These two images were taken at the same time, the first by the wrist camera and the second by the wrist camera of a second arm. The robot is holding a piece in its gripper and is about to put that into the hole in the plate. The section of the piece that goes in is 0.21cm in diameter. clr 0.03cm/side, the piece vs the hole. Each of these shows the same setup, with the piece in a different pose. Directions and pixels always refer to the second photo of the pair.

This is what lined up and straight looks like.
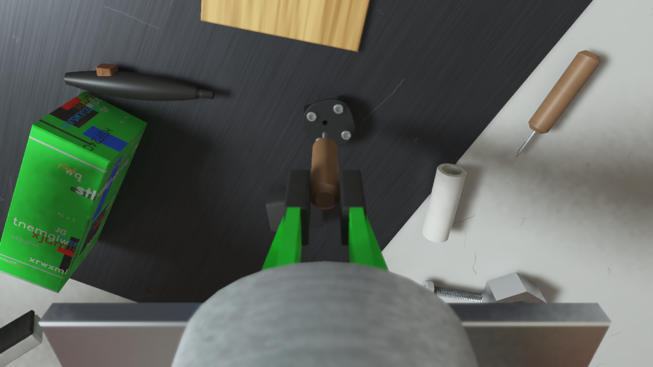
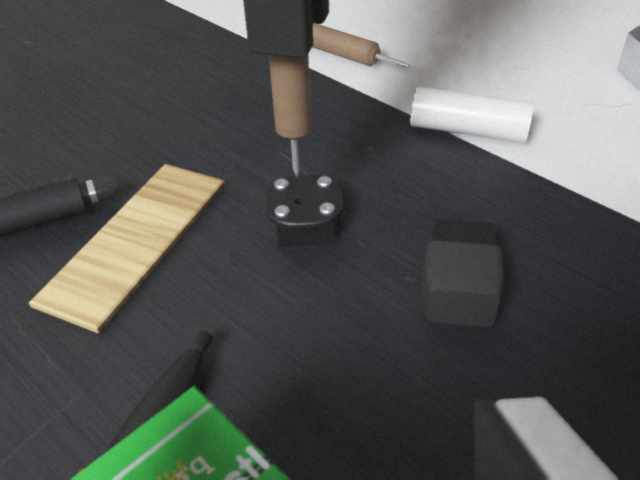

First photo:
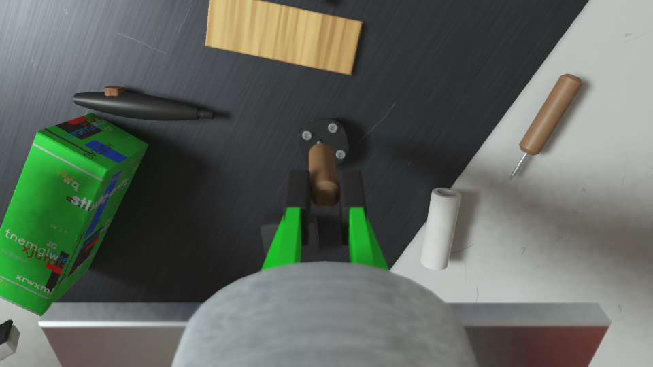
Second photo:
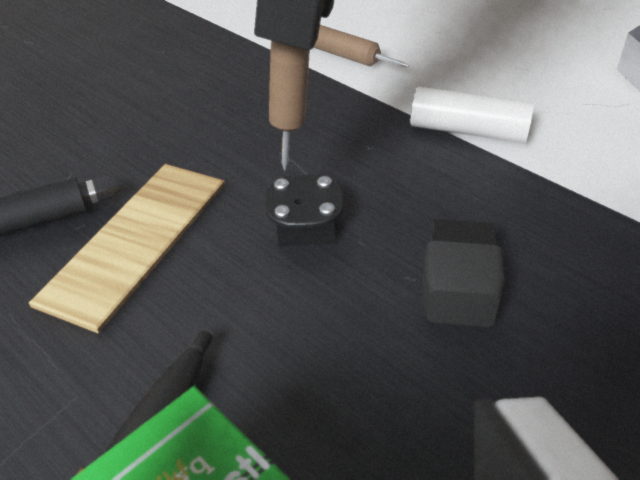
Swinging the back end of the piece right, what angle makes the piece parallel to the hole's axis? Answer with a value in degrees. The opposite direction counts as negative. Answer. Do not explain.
-6
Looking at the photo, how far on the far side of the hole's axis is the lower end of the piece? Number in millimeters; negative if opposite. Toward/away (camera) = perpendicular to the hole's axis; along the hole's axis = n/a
1
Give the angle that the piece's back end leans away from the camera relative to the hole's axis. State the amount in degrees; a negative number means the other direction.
2
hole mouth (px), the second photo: (298, 201)
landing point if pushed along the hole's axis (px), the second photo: (287, 199)
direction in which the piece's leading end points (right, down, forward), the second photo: [-0.07, 0.74, 0.66]

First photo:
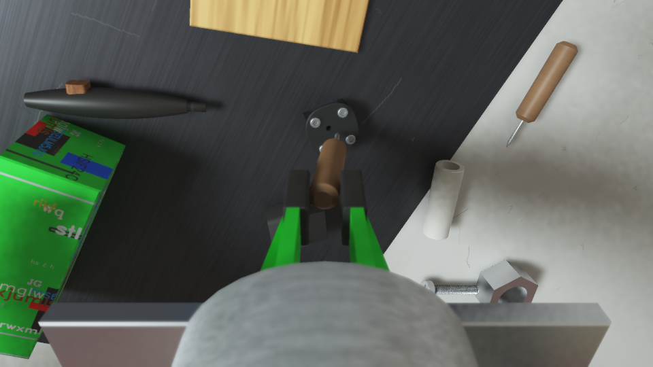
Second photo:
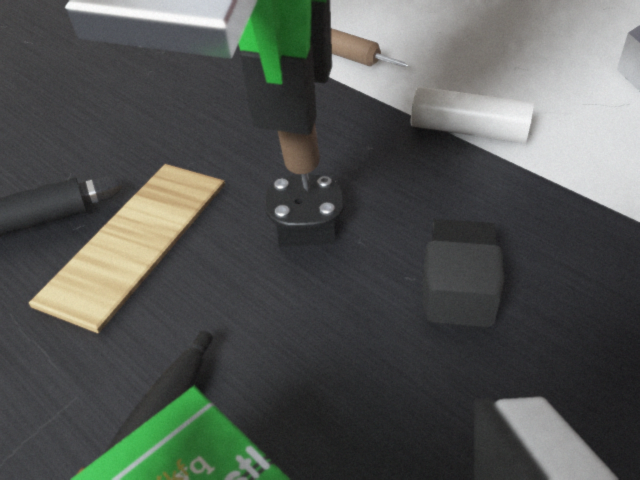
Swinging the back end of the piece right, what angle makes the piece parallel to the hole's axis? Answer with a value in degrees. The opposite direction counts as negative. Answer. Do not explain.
4
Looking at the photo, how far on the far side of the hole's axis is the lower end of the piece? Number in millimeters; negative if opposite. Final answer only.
3
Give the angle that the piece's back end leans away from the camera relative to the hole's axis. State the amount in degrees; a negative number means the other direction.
-18
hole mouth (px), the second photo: (298, 201)
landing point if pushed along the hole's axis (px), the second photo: (307, 194)
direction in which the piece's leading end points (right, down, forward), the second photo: [0.08, 0.46, 0.89]
